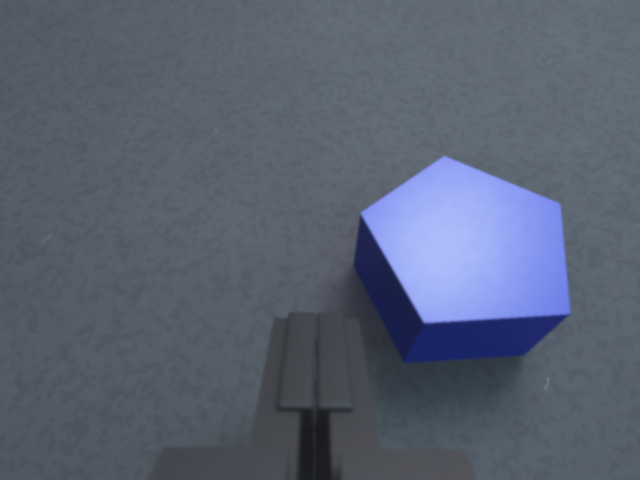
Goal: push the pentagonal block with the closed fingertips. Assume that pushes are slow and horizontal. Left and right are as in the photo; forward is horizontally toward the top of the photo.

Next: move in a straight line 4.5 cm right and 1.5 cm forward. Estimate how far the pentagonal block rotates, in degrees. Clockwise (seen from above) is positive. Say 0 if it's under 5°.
-36

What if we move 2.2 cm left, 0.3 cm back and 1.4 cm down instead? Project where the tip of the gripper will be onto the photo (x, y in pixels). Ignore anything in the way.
[233, 380]

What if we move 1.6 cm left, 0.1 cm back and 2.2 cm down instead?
[259, 380]

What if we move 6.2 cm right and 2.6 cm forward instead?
[533, 264]

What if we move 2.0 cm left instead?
[233, 350]
